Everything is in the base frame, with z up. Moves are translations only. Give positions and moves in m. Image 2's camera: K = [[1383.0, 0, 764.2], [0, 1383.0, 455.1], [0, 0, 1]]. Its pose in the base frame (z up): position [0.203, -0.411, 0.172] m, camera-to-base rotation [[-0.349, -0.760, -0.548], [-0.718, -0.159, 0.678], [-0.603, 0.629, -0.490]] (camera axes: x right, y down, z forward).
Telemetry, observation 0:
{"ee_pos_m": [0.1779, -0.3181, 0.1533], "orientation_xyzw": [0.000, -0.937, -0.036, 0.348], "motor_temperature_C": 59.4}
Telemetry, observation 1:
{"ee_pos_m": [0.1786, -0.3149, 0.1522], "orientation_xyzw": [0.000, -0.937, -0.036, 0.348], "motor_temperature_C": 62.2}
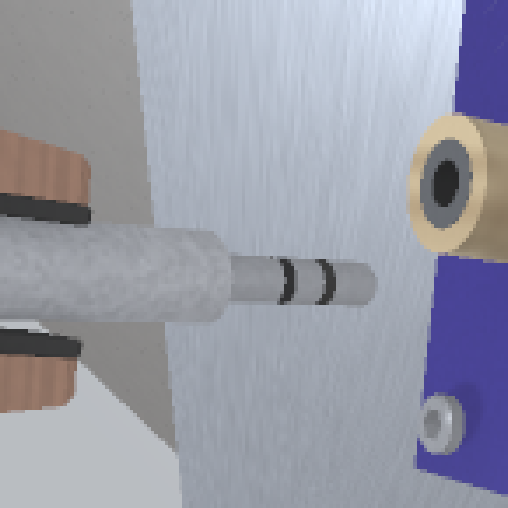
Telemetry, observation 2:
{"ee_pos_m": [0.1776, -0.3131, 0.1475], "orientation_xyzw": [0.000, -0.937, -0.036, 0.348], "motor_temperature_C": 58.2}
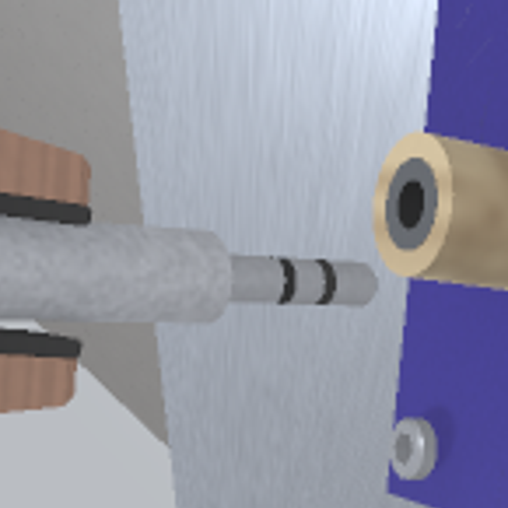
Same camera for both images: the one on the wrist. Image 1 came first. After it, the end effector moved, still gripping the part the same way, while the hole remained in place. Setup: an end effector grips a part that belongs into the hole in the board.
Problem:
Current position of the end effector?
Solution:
[0.1776, -0.3131, 0.1475]
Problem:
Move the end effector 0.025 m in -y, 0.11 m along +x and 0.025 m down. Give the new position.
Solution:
[0.2876, -0.3381, 0.1225]
